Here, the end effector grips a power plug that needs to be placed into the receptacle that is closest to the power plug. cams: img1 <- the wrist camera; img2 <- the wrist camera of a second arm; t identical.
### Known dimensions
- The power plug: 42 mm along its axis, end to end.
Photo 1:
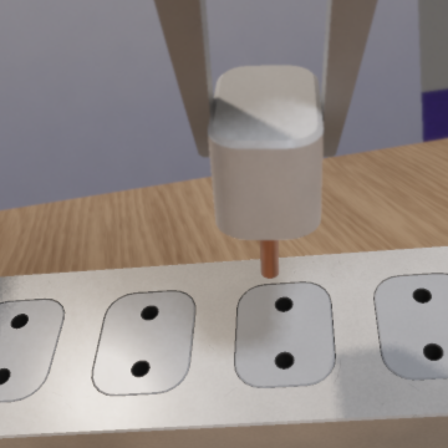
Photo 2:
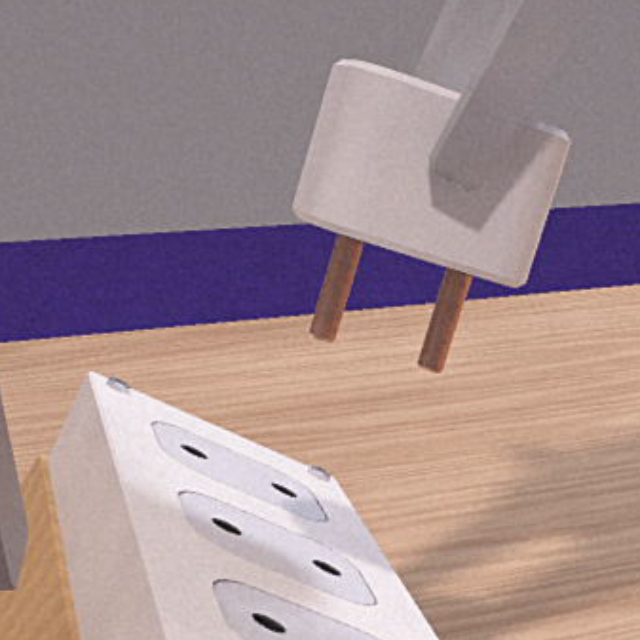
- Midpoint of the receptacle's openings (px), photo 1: (284, 331)
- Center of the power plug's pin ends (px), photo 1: (270, 248)
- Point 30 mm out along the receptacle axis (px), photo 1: (272, 264)
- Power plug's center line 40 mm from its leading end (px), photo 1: (266, 107)
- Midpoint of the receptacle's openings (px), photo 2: (277, 547)
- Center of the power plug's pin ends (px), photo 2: (375, 355)
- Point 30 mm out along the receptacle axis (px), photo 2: (358, 388)
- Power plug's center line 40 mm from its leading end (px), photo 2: (450, 108)
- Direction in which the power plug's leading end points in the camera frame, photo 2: [-0.30, 0.92, 0.24]
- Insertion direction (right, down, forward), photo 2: [-0.46, 0.85, 0.25]
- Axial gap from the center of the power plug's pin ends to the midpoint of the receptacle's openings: 36 mm
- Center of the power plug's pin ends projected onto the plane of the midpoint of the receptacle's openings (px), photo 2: (277, 547)
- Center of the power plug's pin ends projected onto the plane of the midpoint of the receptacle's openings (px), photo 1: (284, 331)

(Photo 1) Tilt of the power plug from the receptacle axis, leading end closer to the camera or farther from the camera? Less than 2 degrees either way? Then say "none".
Closer

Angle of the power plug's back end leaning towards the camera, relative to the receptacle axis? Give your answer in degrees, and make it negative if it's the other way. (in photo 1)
-8

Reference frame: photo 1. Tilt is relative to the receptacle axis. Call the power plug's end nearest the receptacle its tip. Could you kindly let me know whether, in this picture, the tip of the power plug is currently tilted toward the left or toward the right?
The tip is tilted toward the left.

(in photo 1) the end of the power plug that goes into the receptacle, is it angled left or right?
left

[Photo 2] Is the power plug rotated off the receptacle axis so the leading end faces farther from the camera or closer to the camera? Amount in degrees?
Closer, 2 degrees
